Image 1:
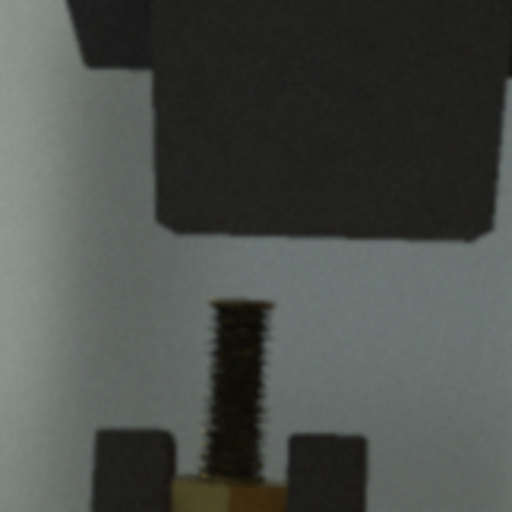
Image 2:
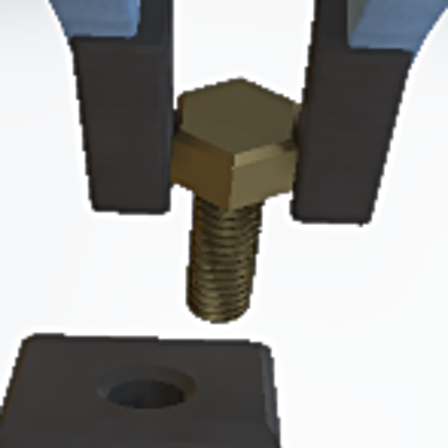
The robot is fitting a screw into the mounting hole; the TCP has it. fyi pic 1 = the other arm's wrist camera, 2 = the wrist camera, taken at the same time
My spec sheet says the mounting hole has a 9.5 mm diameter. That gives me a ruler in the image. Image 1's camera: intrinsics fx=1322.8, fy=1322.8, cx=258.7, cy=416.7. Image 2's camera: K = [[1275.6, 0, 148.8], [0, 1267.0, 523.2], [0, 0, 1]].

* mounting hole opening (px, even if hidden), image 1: (318, 212)
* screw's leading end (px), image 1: (242, 300)
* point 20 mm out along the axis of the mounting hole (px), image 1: (312, 384)
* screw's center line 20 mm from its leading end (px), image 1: (231, 479)
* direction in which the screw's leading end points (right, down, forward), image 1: [0.06, -1.00, -0.04]
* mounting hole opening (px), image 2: (146, 385)
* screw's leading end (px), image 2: (217, 301)
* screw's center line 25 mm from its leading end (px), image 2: (236, 125)
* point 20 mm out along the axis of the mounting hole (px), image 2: (149, 225)
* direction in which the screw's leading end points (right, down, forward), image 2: [-0.03, 0.57, 0.82]
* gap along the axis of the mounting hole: 10.6 mm
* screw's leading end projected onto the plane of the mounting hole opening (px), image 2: (213, 383)
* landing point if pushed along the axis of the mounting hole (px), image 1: (242, 207)

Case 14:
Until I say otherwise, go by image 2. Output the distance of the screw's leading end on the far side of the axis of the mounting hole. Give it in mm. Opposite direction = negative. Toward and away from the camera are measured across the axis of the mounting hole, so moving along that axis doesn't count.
+1.2

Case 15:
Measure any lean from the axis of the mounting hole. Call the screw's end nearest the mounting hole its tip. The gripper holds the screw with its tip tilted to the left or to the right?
The tip is tilted to the left.

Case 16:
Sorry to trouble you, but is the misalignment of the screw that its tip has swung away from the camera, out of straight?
Yes

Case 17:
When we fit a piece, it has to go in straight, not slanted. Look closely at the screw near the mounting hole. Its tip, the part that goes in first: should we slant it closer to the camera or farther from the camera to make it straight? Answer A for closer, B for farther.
A
